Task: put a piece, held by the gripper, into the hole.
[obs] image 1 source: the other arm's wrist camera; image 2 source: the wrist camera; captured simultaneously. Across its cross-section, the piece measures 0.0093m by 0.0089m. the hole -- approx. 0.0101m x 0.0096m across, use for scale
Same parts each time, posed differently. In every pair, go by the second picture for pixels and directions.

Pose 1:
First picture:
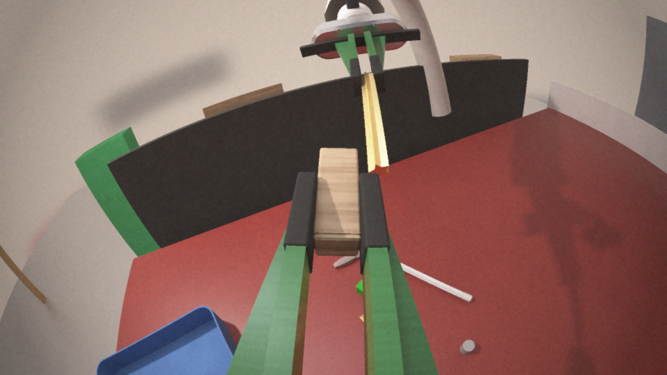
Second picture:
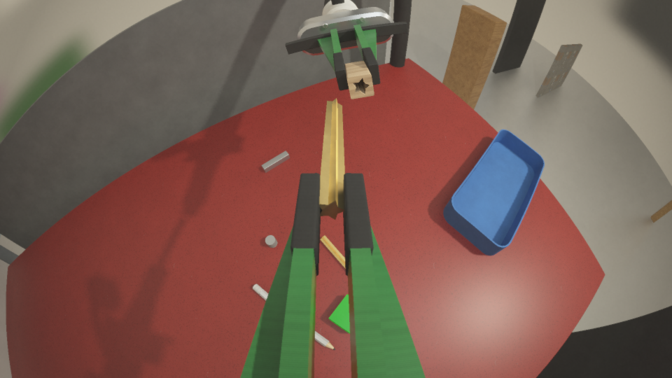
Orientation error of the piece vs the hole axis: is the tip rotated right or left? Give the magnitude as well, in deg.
1° right
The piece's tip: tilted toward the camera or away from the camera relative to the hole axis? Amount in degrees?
0°
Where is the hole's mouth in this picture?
(360, 86)
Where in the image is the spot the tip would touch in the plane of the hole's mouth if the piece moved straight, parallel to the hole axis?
(333, 104)

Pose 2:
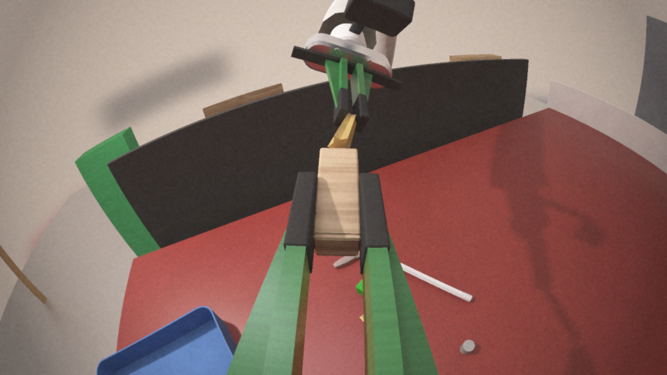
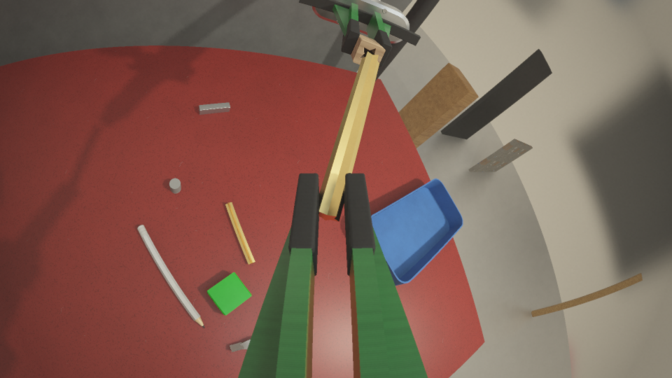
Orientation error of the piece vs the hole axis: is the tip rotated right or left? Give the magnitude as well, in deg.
15° right
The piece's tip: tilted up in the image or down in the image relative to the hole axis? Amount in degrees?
25° up
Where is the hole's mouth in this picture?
(369, 55)
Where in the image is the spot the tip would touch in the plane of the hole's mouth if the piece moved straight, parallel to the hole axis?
(369, 55)

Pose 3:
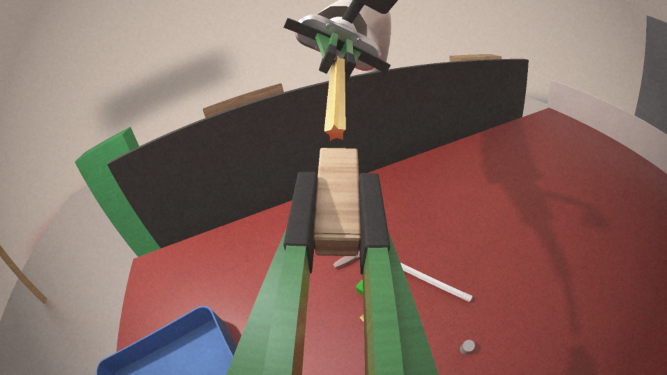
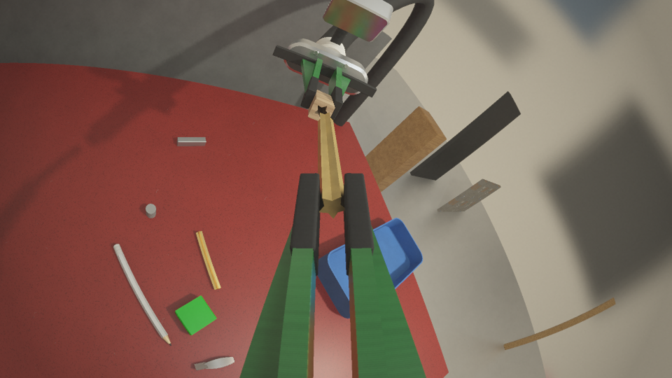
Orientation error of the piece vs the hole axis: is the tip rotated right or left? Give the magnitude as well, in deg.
1° right
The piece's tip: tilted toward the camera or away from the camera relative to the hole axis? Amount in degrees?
2° toward
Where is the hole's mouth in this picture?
(321, 111)
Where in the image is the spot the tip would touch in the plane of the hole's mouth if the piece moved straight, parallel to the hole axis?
(324, 111)

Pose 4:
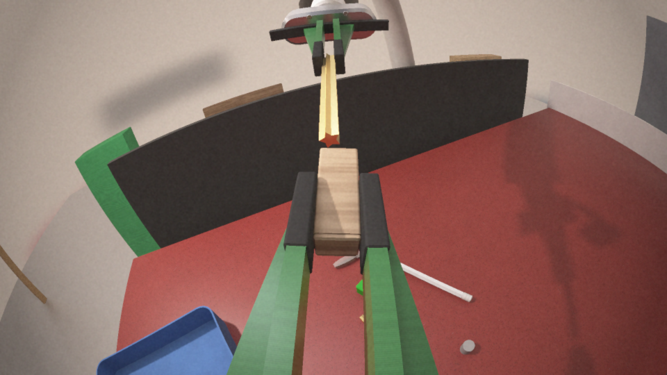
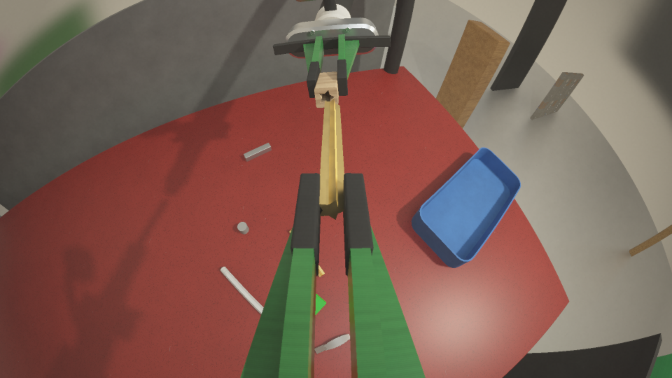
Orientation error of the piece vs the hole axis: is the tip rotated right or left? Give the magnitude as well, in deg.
2° left
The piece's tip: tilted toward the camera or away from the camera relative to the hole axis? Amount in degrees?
1° away
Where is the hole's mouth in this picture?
(326, 97)
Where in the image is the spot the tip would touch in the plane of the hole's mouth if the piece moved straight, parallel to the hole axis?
(332, 97)

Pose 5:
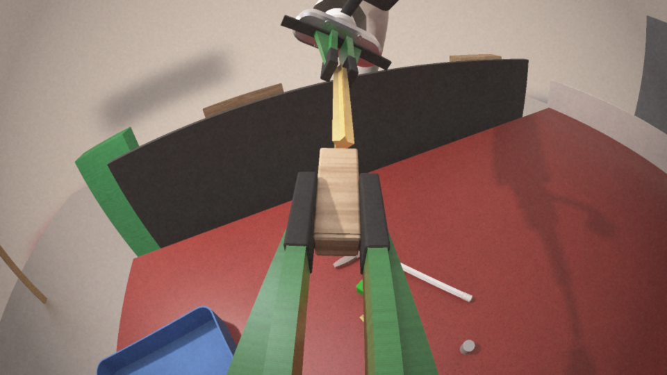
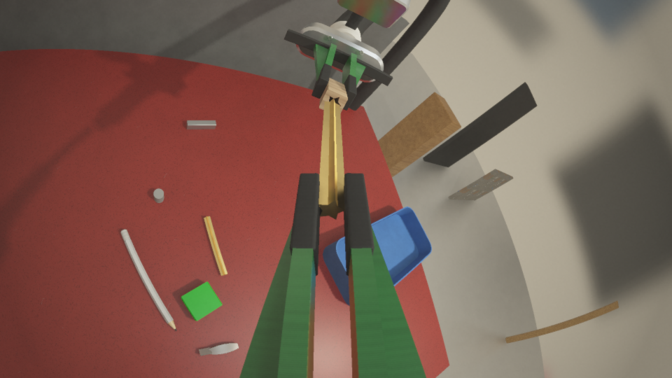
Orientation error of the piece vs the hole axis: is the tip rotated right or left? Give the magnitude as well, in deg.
1° right
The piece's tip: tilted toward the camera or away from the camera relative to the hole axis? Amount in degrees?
4° toward
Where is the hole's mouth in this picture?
(333, 103)
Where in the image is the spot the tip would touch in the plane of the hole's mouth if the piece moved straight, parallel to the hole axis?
(331, 101)

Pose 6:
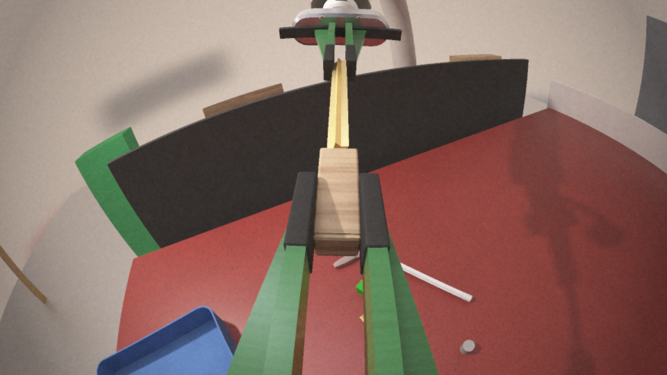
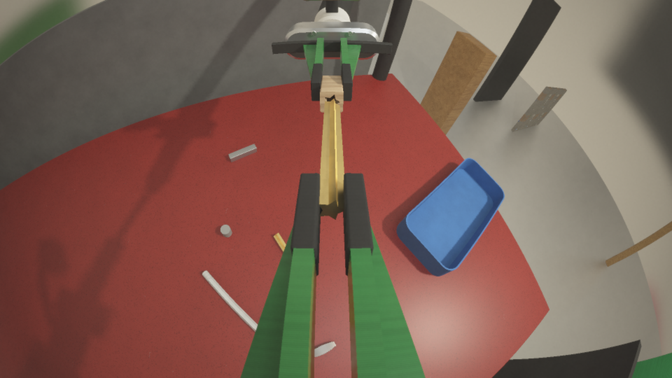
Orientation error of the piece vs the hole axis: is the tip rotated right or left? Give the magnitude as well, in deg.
0°
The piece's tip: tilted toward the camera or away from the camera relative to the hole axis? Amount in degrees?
0°
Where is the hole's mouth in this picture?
(331, 102)
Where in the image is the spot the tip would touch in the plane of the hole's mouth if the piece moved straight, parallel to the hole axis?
(331, 102)
